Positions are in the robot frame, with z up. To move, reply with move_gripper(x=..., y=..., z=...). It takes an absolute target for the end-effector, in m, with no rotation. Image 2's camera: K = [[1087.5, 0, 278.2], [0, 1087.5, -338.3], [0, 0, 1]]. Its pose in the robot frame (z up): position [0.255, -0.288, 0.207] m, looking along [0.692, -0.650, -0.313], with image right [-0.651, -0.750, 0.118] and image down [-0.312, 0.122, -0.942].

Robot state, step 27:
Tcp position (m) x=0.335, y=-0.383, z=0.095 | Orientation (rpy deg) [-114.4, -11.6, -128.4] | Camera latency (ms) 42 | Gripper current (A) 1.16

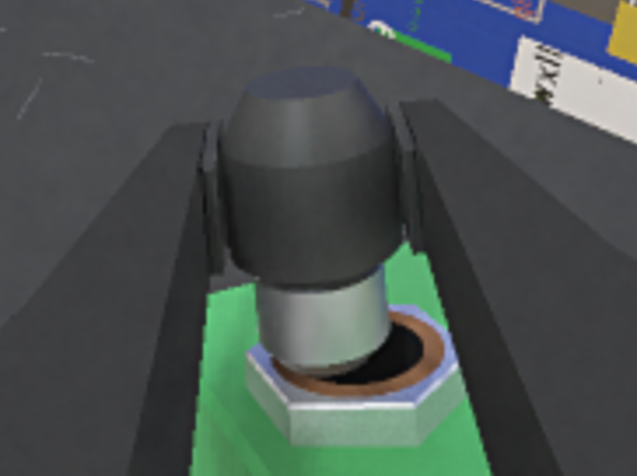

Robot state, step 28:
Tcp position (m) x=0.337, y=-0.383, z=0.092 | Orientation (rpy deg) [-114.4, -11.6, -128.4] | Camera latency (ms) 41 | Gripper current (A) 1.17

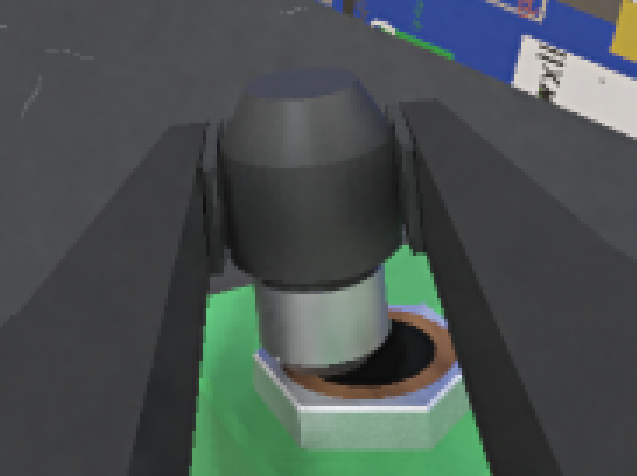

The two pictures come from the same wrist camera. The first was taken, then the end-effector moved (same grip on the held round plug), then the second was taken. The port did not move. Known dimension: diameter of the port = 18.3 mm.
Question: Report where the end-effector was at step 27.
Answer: x=0.335, y=-0.383, z=0.095
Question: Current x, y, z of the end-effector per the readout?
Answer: x=0.337, y=-0.383, z=0.092
